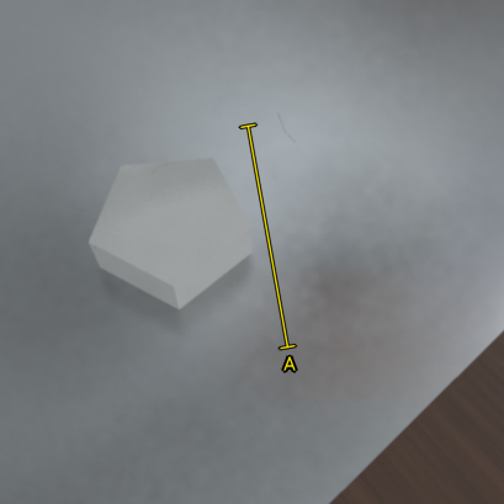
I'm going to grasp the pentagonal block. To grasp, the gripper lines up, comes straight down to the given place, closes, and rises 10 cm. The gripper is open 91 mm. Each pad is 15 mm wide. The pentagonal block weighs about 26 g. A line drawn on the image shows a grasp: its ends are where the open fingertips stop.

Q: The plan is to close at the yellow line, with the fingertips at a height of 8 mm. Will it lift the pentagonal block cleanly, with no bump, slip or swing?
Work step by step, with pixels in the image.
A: Open fingertips: [248, 126] and [287, 347]
Way in: clear.
The fingers overlap it by 8 mm from their tips.
They only catch its edge, so the first finger pushes it aside.
Answer: No
